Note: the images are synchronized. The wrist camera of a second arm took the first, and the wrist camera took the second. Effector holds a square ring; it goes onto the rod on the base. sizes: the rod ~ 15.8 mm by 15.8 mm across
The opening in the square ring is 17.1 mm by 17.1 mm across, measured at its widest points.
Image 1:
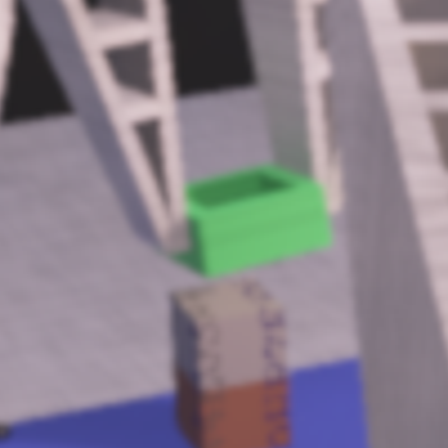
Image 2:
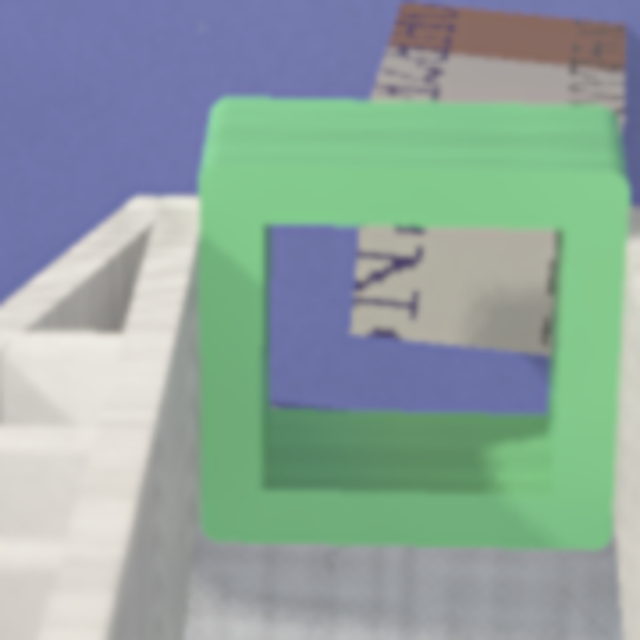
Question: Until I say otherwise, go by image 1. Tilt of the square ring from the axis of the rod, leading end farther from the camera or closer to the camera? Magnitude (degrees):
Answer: 4.2° closer

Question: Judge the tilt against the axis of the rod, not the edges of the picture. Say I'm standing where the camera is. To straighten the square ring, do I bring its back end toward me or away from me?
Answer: Toward

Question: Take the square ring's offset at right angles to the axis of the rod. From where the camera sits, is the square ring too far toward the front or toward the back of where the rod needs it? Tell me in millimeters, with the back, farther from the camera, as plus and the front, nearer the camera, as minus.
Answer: +2.6 mm

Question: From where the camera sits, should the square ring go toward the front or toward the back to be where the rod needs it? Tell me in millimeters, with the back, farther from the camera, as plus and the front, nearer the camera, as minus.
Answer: -2.6 mm

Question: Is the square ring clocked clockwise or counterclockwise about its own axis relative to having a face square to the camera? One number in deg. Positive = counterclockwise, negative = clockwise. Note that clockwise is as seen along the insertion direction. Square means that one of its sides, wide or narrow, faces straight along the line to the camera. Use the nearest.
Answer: 21.3

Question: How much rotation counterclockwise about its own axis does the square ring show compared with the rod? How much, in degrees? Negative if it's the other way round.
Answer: 3.7
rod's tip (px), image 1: (225, 299)
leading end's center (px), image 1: (242, 248)
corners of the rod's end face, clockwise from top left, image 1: (168, 291), (252, 277), (284, 307), (197, 322)
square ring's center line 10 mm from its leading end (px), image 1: (233, 192)
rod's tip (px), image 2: (485, 229)
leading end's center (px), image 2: (412, 285)
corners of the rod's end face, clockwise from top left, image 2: (371, 96), (623, 123), (596, 360), (350, 333)
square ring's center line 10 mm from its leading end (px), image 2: (410, 358)
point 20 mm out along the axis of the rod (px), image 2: (468, 336)
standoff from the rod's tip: 8.1 mm
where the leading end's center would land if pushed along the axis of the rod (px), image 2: (421, 244)
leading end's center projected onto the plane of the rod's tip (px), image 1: (244, 292)
